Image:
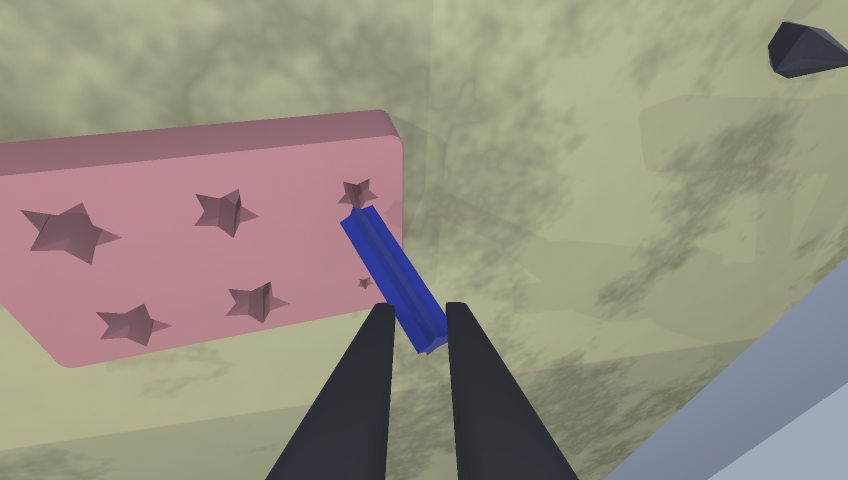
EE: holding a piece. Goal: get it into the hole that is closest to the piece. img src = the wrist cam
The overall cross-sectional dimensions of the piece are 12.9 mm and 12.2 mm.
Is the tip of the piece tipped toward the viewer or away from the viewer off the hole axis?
Toward

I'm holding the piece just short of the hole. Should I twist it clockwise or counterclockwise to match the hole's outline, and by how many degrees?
Counterclockwise, 21 degrees.

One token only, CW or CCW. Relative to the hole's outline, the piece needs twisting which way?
CCW

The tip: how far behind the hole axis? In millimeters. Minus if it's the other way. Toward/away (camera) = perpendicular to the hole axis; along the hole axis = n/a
-1.6

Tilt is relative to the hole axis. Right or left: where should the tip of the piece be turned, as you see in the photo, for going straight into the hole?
right

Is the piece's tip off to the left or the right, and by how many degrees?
The left, 13°

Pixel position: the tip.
[357, 216]

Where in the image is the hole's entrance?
[357, 195]

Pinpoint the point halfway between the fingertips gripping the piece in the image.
[420, 306]

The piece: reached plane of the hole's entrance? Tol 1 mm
No

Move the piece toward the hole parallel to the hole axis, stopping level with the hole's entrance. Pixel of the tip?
[351, 193]

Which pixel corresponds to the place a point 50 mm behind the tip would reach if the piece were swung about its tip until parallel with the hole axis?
[389, 330]
